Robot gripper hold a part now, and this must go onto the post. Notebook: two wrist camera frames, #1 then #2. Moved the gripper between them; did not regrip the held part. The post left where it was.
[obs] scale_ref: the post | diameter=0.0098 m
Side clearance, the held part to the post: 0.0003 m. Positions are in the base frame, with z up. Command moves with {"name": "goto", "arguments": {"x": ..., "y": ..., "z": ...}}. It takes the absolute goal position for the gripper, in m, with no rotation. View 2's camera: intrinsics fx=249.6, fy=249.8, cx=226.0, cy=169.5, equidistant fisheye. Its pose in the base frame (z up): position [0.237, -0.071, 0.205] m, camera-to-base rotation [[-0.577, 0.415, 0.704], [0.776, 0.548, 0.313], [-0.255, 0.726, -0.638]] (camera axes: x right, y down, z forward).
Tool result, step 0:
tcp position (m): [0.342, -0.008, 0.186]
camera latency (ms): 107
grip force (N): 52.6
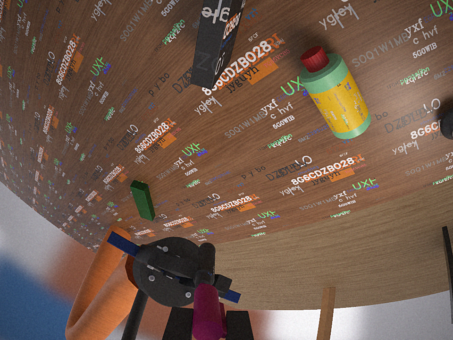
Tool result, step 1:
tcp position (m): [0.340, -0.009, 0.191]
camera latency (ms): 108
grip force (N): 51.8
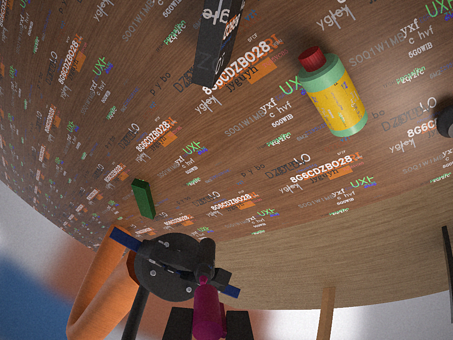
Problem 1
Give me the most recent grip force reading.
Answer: 51.8 N

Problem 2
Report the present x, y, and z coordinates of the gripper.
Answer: [0.340, -0.009, 0.191]
